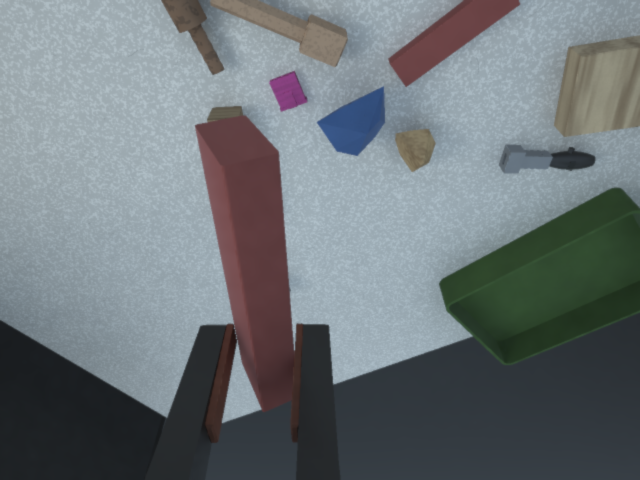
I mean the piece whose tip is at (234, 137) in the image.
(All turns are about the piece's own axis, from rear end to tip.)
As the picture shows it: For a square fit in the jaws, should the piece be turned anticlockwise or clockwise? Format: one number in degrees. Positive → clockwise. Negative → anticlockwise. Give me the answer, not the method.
+26.5

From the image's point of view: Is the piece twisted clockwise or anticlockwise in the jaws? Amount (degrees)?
26.5° anticlockwise

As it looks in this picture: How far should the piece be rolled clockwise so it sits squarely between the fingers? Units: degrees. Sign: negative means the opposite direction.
+26.5

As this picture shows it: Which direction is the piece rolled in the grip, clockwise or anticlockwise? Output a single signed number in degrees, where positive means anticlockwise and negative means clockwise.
+26.5
